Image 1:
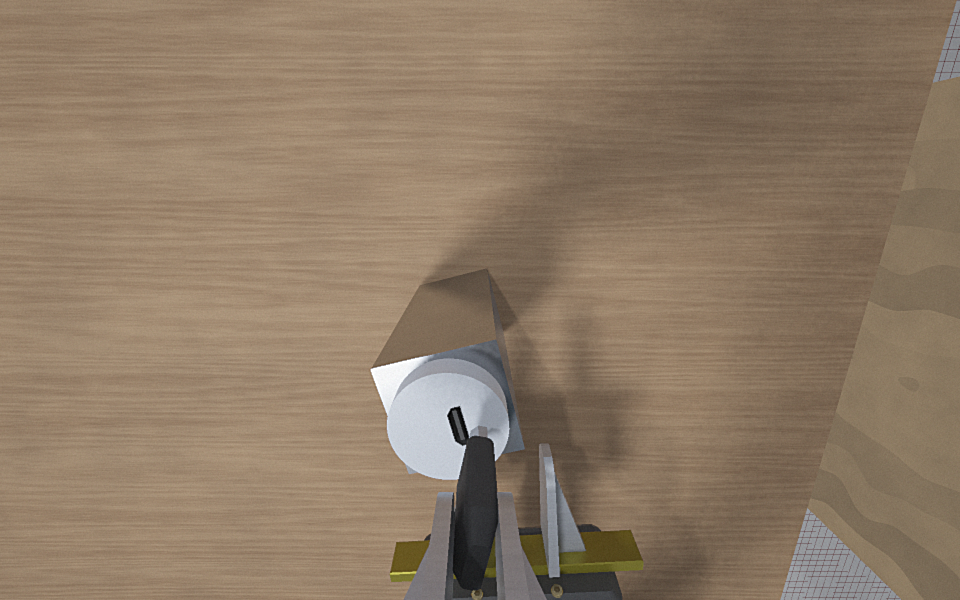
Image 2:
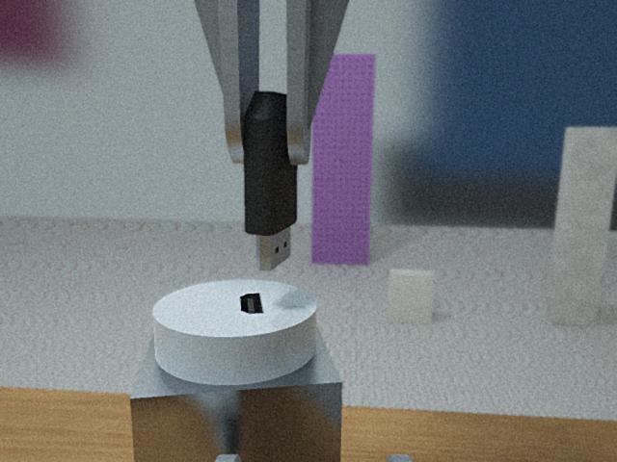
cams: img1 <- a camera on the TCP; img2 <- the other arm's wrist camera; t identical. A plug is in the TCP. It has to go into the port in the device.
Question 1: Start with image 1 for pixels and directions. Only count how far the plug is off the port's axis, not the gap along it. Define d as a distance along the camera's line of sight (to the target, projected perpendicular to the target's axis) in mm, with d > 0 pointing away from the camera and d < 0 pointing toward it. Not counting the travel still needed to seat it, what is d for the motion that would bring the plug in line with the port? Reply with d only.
1

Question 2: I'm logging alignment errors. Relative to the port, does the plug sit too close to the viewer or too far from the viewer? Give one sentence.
It sits too close to the viewer.

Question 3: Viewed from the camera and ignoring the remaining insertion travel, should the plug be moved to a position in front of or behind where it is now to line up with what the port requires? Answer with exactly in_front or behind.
behind

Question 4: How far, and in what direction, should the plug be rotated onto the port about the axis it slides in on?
26 degrees counterclockwise

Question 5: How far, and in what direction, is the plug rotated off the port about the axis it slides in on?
26 degrees clockwise

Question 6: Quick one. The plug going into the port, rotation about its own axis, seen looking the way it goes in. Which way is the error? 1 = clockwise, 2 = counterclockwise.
1

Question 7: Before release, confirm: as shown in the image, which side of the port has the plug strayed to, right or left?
Right

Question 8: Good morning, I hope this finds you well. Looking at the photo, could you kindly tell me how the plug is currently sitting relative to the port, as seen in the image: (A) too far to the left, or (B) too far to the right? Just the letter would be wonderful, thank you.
B
